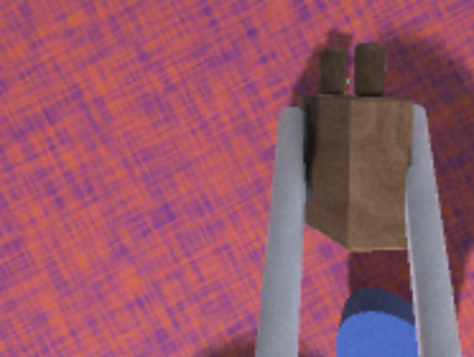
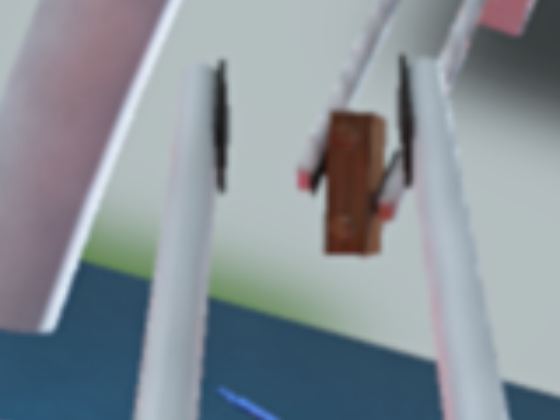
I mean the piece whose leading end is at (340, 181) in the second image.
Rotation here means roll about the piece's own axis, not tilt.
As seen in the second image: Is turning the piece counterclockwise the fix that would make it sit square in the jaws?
no

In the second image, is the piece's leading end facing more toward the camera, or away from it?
toward

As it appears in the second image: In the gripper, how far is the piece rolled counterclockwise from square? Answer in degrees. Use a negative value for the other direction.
+18

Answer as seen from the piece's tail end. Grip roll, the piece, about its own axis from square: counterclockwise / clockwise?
clockwise
